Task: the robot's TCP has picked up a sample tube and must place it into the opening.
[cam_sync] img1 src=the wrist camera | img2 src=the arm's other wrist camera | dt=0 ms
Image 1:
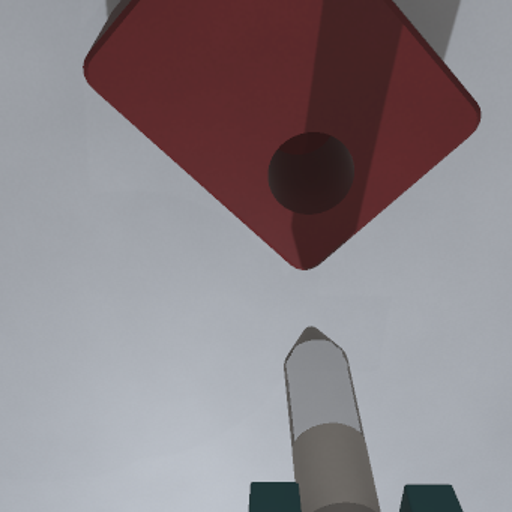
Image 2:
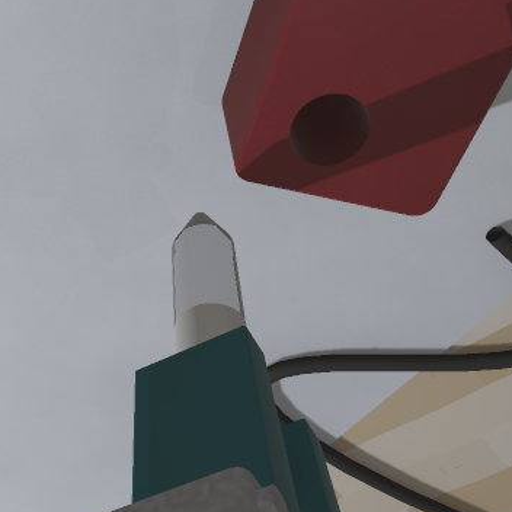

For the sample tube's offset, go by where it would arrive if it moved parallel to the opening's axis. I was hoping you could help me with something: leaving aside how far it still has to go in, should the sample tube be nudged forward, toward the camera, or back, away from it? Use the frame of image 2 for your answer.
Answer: forward
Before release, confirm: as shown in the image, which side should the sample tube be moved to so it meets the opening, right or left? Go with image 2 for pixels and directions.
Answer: Right
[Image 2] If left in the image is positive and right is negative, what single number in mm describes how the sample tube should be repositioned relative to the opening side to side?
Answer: -31 mm
